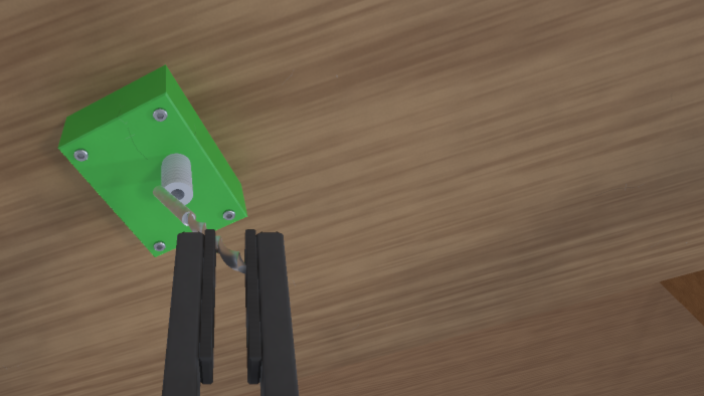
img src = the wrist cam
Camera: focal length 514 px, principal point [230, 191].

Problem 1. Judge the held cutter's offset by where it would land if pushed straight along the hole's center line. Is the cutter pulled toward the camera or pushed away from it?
pulled
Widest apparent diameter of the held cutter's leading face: 13 px
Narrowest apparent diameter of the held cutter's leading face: 12 px
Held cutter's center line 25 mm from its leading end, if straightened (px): [158, 251]
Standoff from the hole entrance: 11.8 mm
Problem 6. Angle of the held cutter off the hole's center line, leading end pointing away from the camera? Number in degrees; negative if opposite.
21
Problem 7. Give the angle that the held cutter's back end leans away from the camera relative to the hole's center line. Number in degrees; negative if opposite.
-21
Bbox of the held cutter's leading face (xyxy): [152, 185, 164, 197]
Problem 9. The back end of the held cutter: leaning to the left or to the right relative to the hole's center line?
Right
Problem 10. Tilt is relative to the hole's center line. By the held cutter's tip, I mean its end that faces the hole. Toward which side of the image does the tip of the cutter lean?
Left
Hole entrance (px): [177, 194]
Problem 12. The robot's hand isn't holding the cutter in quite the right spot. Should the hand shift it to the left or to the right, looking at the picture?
It should shift it to the right.
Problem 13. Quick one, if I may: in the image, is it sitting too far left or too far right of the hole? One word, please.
left
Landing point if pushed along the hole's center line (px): [158, 168]
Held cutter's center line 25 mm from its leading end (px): [188, 217]
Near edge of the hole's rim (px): [177, 189]
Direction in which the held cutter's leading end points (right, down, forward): [-0.42, -0.27, 0.87]
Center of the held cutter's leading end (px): [158, 191]
